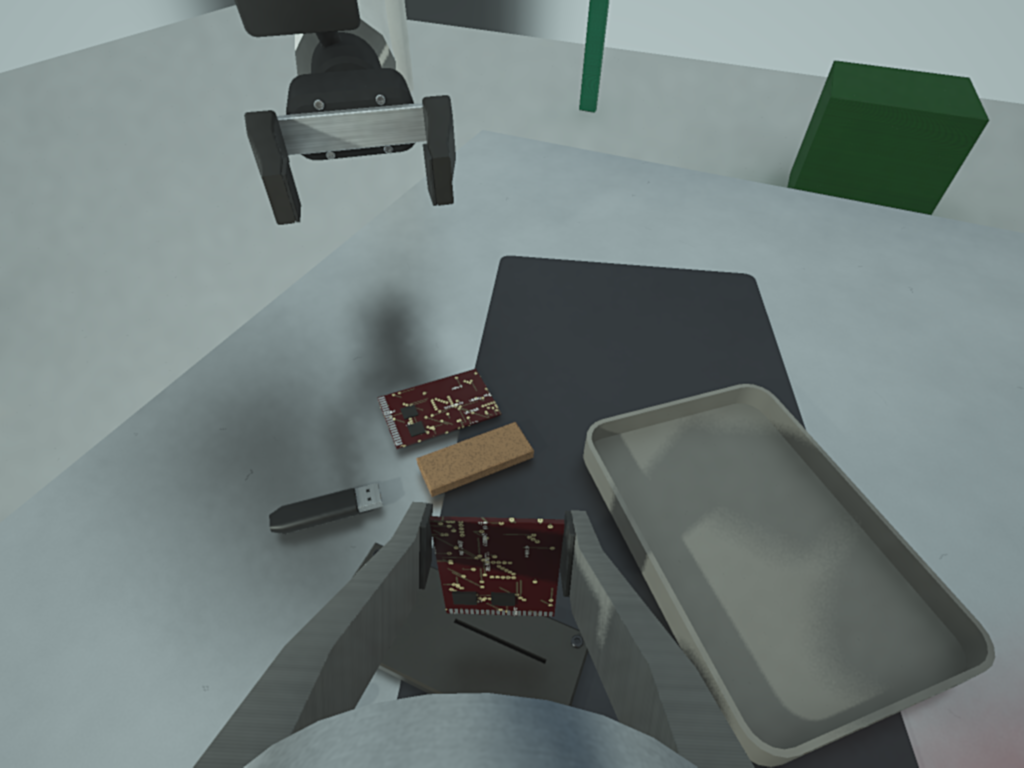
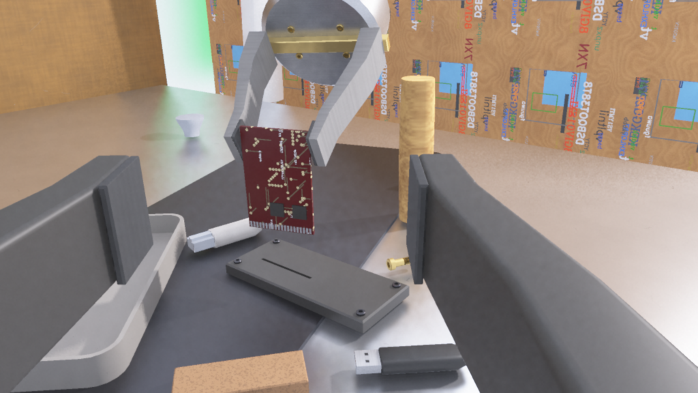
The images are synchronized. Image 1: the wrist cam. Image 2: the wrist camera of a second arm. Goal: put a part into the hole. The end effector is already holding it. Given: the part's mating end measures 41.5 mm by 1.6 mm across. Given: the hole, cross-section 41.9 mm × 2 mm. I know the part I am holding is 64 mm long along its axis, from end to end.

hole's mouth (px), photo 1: [499, 640]
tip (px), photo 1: [500, 613]
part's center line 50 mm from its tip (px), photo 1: [497, 543]
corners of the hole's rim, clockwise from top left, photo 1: [455, 618], [546, 659], [545, 664], [453, 622]
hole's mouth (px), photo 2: [285, 268]
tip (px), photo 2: [281, 230]
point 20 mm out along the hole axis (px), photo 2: [283, 239]
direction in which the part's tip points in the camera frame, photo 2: [0.02, 0.91, 0.41]
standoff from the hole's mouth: 26.3 mm
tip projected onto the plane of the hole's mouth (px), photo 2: [284, 268]
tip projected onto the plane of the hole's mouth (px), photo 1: [500, 638]
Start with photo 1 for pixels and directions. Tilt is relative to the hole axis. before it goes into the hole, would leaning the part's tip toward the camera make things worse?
yes
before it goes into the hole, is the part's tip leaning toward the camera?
yes
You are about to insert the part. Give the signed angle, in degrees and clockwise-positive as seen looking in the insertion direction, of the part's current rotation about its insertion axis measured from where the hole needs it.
-21.3°
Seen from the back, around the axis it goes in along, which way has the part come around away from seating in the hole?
Counterclockwise
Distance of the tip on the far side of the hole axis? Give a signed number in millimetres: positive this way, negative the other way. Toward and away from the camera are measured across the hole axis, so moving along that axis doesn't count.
1.0
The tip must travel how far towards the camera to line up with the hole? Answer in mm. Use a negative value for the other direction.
1.0
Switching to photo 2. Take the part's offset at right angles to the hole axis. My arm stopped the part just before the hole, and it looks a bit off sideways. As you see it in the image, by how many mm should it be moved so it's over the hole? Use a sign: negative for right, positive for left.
-0.9 mm
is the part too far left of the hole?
yes
